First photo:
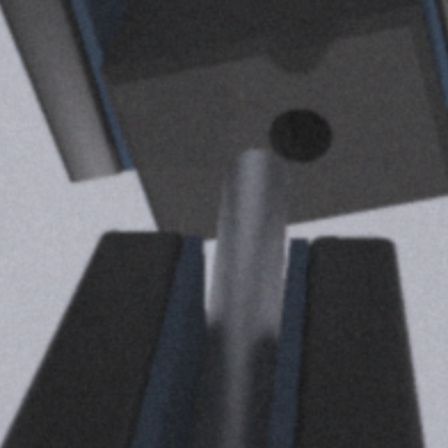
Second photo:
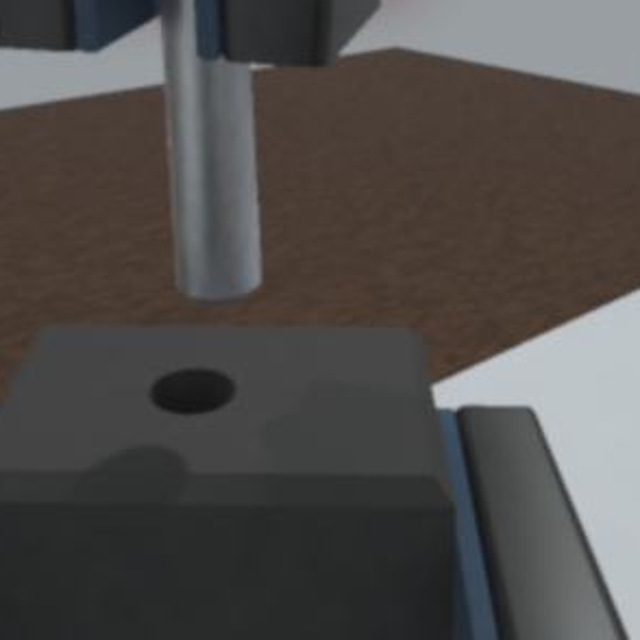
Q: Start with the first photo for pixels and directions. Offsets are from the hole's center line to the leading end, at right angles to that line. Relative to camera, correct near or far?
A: Far

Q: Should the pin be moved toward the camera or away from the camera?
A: away from the camera

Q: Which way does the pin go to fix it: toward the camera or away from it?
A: Away from the camera, 3 mm.

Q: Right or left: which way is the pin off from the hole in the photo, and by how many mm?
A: Left, 4 mm

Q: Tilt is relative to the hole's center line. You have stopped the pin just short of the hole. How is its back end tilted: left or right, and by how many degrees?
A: Right, 3°
